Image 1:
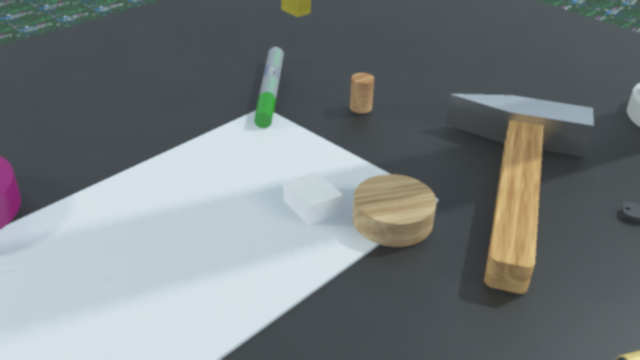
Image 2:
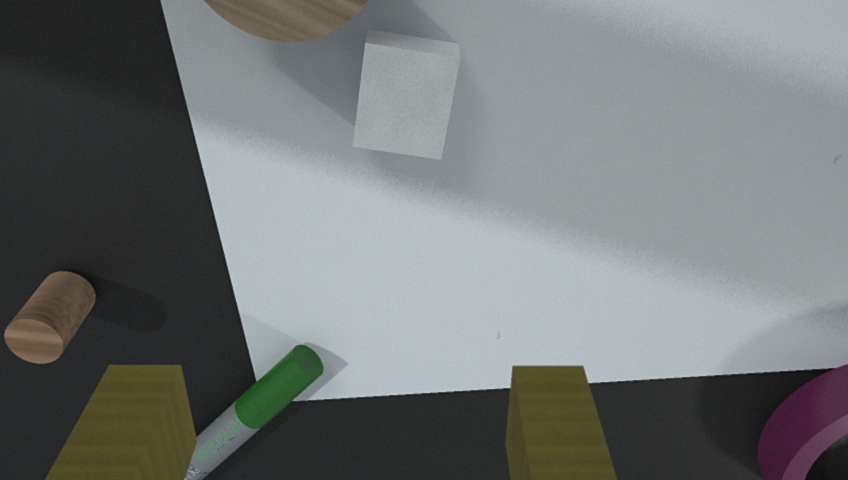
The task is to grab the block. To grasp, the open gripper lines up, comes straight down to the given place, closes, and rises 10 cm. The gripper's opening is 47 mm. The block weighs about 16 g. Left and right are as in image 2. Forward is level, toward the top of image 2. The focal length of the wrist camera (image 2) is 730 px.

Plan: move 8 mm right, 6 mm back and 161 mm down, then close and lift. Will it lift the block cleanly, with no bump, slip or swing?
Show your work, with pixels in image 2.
Open fingertips: (342, 88) and (479, 88)
Their height above the table: 3 mm
Way in: clear.
The fingers overlap it by 13 mm from their tips.
Width at the pads: 32 mm
Once gripped, the pads press on it about 5° from head-on.
Weight: about 16 g
Center of mass: (405, 95), 1 mm horizontally from the middle of where it's gripped
The pads can hold that.
Answer: Yes.
